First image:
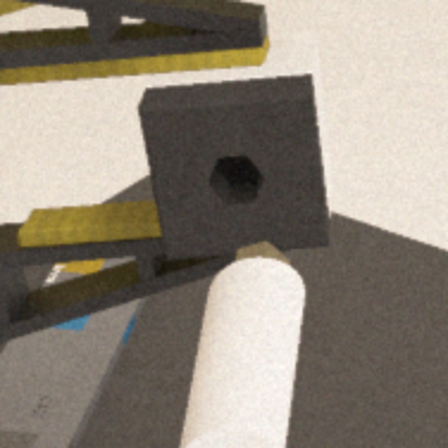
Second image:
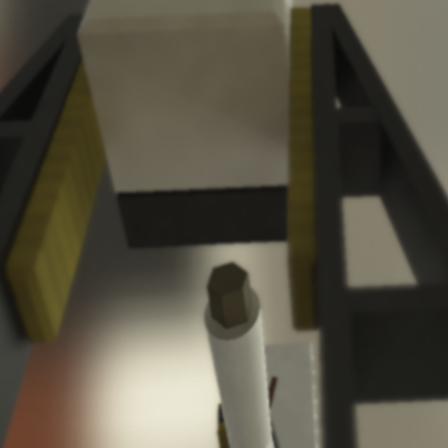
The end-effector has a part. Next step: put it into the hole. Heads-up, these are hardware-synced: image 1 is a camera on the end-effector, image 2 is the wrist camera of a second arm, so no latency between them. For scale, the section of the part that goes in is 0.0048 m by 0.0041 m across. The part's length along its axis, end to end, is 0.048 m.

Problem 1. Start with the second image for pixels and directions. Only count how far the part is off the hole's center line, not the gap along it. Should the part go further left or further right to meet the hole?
right
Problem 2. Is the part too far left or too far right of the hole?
left
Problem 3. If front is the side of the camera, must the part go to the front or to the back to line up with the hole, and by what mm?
To the front, 3.2 mm.
